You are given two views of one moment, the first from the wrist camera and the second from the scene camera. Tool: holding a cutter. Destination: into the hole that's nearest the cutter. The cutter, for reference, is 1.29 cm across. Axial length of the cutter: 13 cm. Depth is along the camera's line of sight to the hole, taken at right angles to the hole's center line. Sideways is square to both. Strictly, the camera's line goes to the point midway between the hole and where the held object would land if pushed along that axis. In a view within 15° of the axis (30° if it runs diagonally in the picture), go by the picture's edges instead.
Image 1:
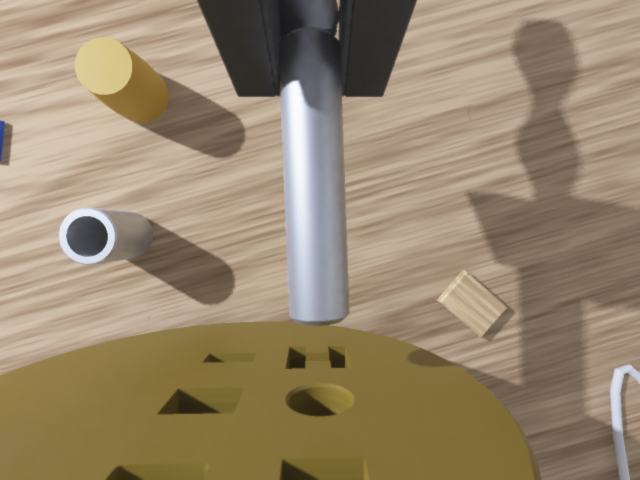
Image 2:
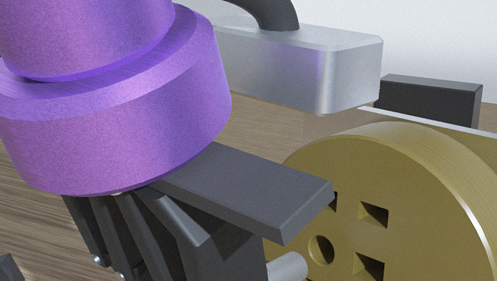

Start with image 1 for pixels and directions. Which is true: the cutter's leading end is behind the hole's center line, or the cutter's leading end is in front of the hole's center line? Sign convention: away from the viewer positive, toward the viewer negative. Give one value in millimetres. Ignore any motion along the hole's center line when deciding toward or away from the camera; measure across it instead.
1.3

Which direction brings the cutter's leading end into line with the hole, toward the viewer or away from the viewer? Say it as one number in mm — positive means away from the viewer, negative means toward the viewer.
-1.3

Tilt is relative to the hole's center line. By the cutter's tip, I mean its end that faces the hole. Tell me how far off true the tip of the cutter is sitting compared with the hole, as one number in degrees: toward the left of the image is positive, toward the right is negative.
-2.0°

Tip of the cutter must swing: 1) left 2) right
1

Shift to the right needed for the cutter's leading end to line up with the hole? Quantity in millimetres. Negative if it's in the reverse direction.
0.0
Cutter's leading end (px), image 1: (319, 319)
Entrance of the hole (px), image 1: (319, 398)
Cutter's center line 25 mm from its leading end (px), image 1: (315, 201)
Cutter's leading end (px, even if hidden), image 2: (297, 265)
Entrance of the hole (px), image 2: (321, 250)
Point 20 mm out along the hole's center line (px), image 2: (292, 265)
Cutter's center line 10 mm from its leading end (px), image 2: (282, 273)
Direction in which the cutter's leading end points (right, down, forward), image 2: [0.65, -0.19, 0.73]
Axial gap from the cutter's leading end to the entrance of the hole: 16.4 mm
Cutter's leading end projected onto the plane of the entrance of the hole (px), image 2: (321, 253)
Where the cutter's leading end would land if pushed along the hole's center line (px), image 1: (319, 395)

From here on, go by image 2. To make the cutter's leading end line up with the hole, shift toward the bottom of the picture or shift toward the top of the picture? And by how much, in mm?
1.0 mm up

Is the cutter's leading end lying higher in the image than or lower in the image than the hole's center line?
Lower

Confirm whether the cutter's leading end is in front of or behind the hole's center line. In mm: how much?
0.8 mm behind
